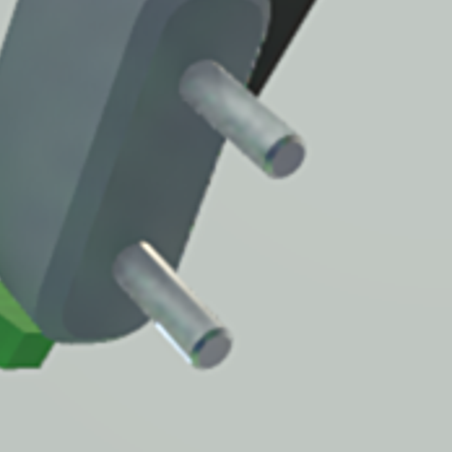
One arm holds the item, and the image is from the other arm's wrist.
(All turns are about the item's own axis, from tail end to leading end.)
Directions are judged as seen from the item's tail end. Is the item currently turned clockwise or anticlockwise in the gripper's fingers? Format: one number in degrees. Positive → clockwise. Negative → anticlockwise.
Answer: 16
